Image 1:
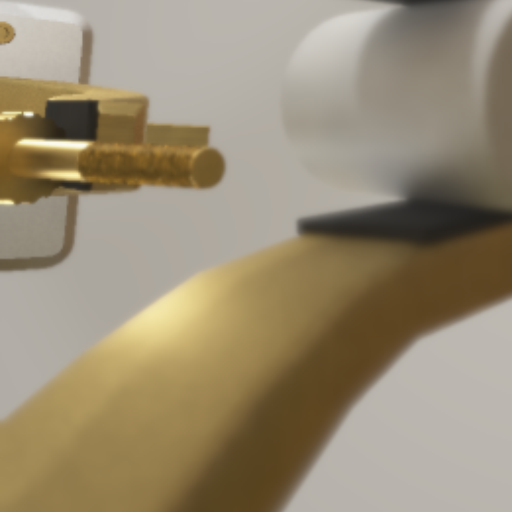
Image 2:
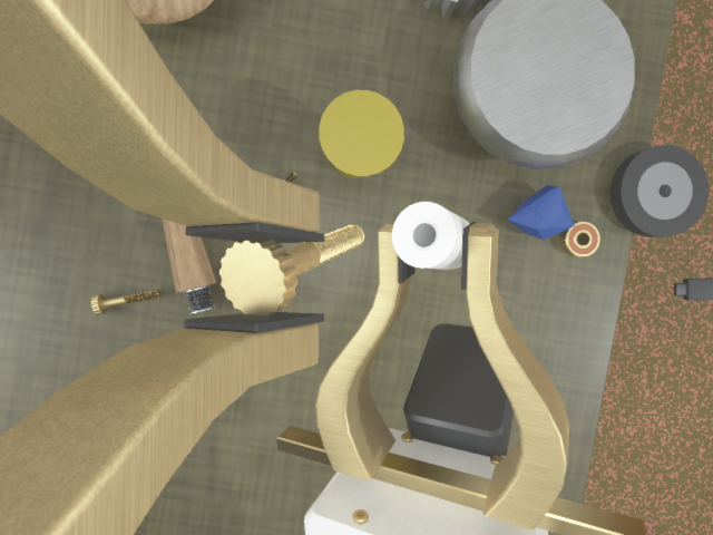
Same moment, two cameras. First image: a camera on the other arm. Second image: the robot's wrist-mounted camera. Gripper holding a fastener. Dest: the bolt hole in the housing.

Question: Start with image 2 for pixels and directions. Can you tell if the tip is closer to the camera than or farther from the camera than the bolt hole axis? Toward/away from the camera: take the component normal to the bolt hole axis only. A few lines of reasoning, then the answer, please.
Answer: Image 2: tip at (354, 235), bolt hole at (423, 234)
Image 1: tip at (209, 168), bolt hole at (365, 102)
Let g be the gap along the axis, d the offset away from image 2's camera, and s the offset downward in image 2
s ≈ 4.1 mm
In image 2 it looks 14.1 mm out along the axis: 0.3 g + 0.95 d - 0.05 s = 14.1
In image 1 it looks 17.2 mm out along the axis: 0.56 g - 0.14 d + 0.82 s = 17.2
Solving: g = 26.4 mm, d = 6.7 mm
Answer: farther
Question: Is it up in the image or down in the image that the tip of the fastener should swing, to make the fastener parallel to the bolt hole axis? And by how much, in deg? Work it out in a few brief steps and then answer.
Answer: Tip at (354, 235)
30 mm back along its center line: (276, 269)
If it were straight, that would be at (274, 219)
The difference has a component of 47.6 px down in the image
At about 6.21 px/mm, that's 47.6 / 6.21 = 7.7 mm
Its tail end leans asin(7.7 / 30) = 15° that way, so its tip points up in the image
Answer: down, 15 deg
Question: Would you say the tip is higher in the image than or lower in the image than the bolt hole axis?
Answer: lower
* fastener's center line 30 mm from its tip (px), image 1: (42, 159)
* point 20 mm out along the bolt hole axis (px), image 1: (261, 104)
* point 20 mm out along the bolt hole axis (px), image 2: (397, 227)
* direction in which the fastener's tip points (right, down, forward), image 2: [0.42, -0.24, 0.87]
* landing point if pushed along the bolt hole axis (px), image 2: (396, 244)
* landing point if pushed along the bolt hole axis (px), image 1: (340, 180)
